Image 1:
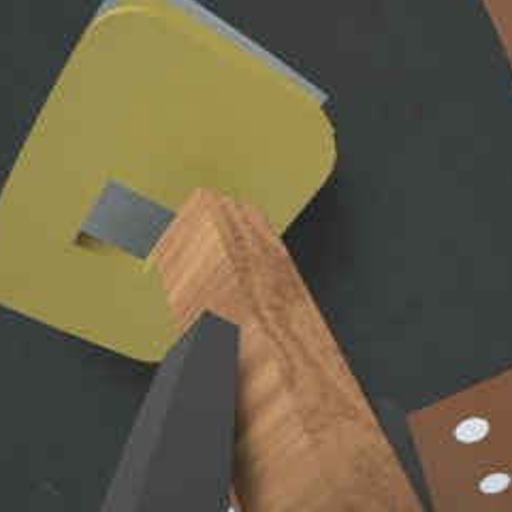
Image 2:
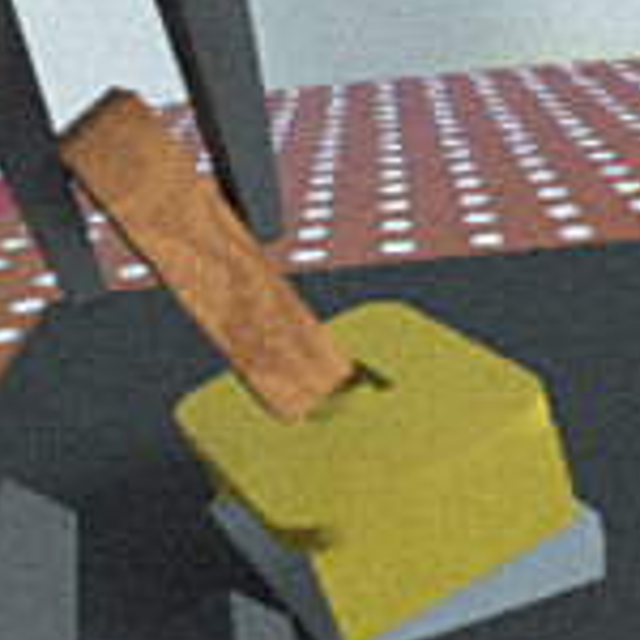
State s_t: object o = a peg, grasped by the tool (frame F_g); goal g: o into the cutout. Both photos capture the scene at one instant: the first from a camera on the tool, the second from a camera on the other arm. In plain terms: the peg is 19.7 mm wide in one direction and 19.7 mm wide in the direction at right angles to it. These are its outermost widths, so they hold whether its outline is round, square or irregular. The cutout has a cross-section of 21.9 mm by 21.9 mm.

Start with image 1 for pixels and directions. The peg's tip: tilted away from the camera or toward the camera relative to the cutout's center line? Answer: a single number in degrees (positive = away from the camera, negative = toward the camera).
-9.0
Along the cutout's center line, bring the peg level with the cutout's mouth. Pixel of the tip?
[206, 197]
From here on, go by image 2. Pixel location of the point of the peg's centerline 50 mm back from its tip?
[172, 221]
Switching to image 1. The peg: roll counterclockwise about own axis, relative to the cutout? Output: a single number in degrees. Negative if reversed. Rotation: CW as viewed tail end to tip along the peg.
0.0
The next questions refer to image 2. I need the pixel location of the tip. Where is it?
[304, 386]
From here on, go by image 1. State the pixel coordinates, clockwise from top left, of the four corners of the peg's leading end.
[198, 185], [265, 211], [219, 268], [152, 249]
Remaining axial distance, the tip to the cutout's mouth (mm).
15 mm
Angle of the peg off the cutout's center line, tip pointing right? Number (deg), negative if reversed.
-13.1
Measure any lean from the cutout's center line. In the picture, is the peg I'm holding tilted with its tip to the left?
Yes
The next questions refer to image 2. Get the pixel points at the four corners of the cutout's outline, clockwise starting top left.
[284, 398], [358, 359], [396, 384], [318, 425]
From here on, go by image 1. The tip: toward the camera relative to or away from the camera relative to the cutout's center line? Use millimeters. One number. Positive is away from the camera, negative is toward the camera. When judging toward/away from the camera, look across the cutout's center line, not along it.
-10
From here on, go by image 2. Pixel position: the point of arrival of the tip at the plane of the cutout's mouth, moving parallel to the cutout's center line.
[324, 439]
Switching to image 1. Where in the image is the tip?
[209, 230]
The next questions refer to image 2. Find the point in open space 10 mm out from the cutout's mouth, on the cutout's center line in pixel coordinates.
[326, 356]
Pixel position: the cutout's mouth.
[338, 391]
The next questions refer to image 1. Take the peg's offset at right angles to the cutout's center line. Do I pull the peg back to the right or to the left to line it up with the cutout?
left
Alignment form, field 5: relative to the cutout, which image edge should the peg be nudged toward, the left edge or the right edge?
Left edge
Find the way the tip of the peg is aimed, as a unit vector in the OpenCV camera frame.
[-0.38, -0.70, 0.61]
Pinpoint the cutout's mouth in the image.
[127, 230]
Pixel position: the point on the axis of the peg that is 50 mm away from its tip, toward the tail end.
[288, 414]
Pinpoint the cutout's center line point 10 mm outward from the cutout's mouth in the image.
[125, 252]
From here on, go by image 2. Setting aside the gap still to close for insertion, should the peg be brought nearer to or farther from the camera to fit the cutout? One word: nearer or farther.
farther
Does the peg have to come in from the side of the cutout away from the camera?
No
